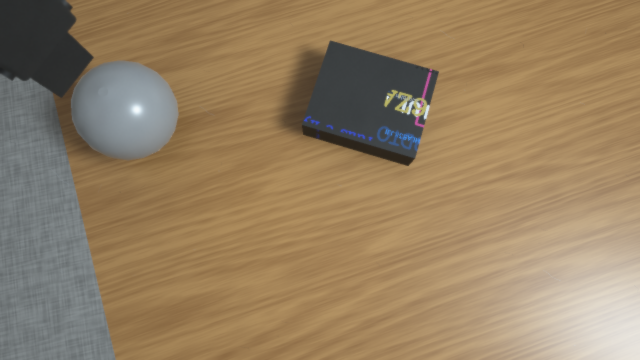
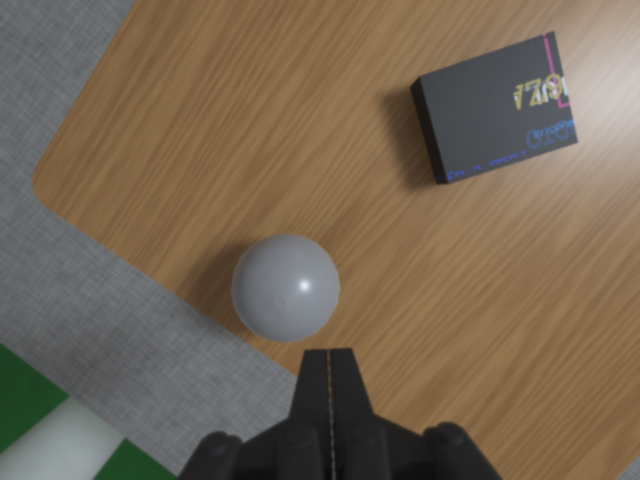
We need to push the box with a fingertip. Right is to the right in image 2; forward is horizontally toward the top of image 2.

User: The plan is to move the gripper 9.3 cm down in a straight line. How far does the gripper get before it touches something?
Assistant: About 6.4 cm
